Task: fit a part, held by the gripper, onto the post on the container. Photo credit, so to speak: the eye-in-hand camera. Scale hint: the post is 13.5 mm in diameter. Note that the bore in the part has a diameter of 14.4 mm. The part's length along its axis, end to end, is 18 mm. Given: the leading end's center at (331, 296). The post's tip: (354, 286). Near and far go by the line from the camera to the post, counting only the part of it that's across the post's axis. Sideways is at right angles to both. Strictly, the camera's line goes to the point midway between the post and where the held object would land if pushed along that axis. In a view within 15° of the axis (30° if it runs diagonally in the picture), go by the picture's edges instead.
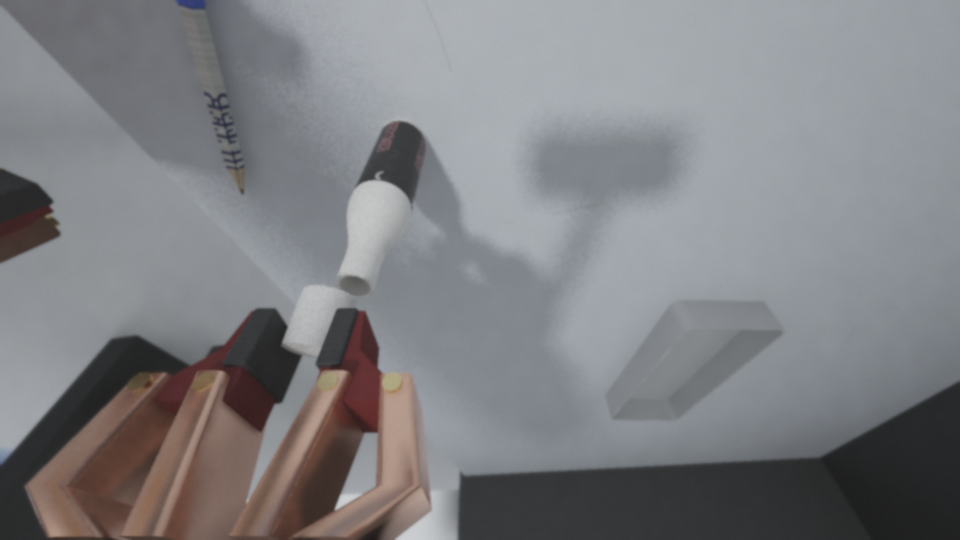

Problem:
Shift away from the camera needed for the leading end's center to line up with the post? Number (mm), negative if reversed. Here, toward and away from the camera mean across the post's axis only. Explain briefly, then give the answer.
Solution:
Leading end at (331, 296), post at (354, 286)
Gap along the axis ≈ 10.1 mm
Pushed straight on, it lands at (339, 274)
Its miss has a component of 7.2 px closer to the camera
Scale that way ≈ 1.76 px/mm
Offset = 7.2 / 1.76 = 4.1 mm
Final answer: 4.1

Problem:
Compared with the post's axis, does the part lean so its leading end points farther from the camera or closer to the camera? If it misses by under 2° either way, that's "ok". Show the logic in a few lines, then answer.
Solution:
If it were straight, the part would be seen about 55° from end-on
It's seen about 70° from end-on
Its tail end leans 70 - 55 = 15° farther from the camera, so its leading end points closer to the camera
Final answer: Closer

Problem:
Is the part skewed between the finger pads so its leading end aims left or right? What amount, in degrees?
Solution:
Right, 6°
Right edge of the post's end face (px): (373, 291)
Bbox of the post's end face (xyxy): [335, 273, 373, 297]
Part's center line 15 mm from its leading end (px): (315, 341)
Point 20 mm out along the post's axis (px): (338, 333)
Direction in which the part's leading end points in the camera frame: [0.10, -0.87, 0.49]
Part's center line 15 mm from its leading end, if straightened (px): (315, 336)
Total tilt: 15°
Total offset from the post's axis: 7.3 mm
